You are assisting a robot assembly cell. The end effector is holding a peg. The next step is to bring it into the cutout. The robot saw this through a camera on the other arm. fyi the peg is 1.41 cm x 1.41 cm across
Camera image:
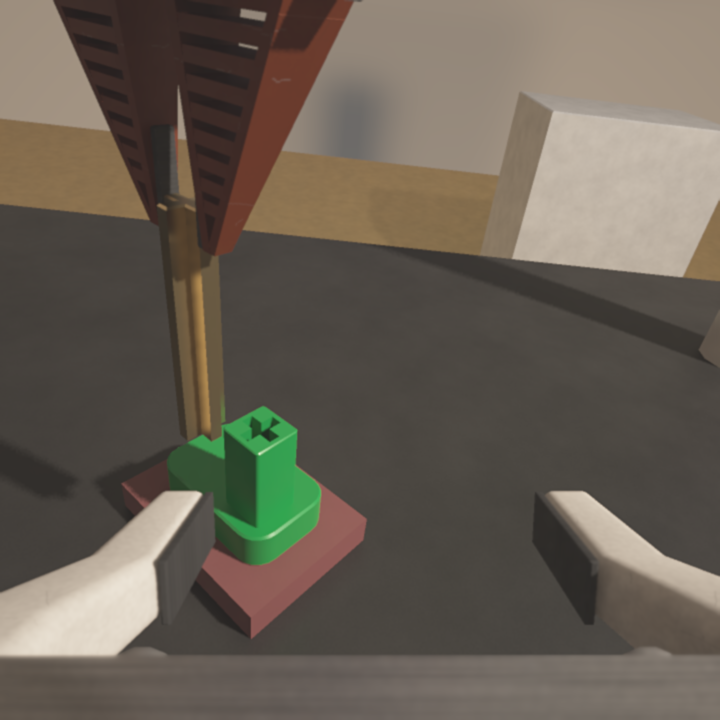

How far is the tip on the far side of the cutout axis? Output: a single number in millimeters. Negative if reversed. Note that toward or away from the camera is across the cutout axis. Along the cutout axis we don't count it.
-4.9

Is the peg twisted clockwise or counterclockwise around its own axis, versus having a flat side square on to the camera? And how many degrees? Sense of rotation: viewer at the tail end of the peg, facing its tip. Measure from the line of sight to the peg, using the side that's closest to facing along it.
Counterclockwise, 33°
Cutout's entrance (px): (260, 428)
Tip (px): (203, 429)
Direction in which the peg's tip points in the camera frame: [-0.10, 0.83, 0.55]
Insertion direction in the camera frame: [-0.11, 0.83, 0.55]
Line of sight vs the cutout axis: 49°
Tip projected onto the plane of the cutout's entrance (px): (204, 441)
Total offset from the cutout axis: 19.0 mm
